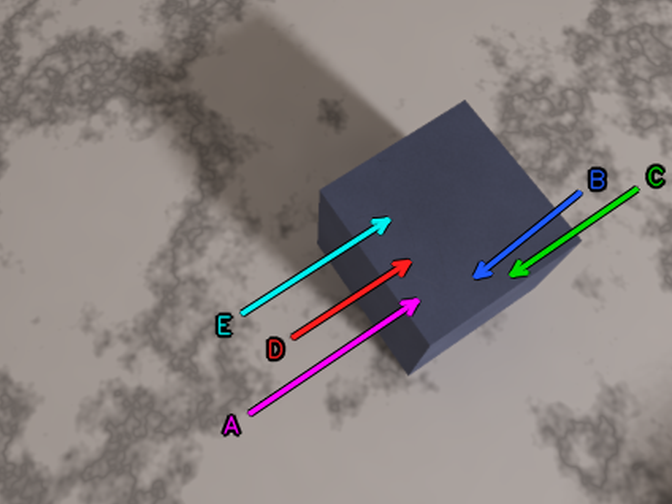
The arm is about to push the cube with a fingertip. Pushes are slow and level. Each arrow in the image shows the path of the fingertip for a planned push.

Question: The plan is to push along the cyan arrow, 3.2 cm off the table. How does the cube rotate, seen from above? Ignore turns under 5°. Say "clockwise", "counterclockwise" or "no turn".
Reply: clockwise
